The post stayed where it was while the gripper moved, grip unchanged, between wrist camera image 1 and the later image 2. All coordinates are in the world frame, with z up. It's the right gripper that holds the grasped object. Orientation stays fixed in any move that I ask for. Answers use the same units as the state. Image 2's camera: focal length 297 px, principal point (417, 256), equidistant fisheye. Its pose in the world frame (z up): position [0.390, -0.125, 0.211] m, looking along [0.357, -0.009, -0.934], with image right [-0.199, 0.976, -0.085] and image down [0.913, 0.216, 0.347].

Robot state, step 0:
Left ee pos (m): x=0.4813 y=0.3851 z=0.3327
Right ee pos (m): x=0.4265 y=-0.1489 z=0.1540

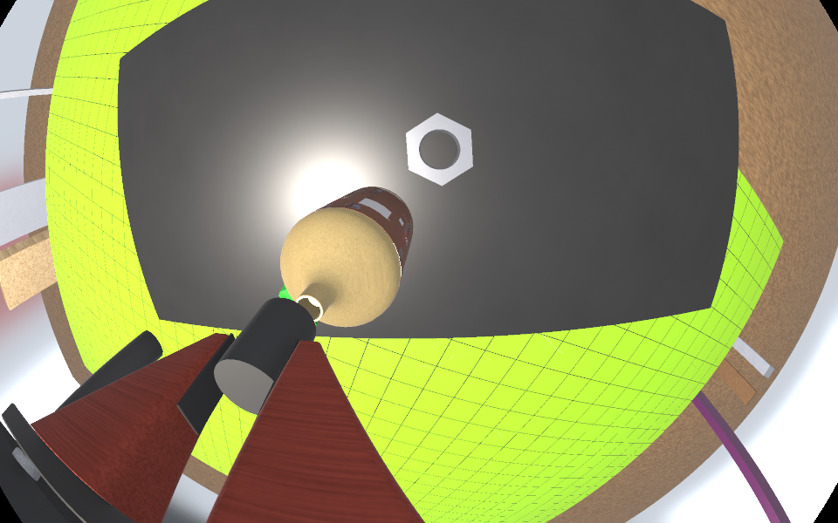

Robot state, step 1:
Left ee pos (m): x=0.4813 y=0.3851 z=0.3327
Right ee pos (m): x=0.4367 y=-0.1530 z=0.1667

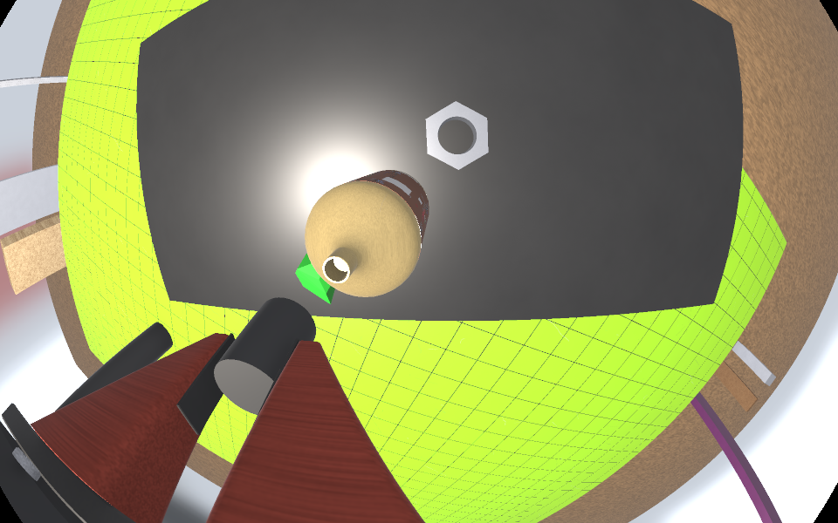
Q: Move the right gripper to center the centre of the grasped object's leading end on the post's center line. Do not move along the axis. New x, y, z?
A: x=0.4376 y=-0.1526 z=0.1667
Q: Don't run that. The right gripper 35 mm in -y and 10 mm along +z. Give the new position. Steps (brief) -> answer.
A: Now at x=0.4367 y=-0.1530 z=0.1667
Move by x=0.0000 y=-0.0350 z=0.0100
x: 0.4367 + 0.0000 = 0.4367
y: -0.1530 - 0.0350 = -0.1880
z: 0.1667 + 0.0100 = 0.1767
Answer: x=0.4367 y=-0.1880 z=0.1767
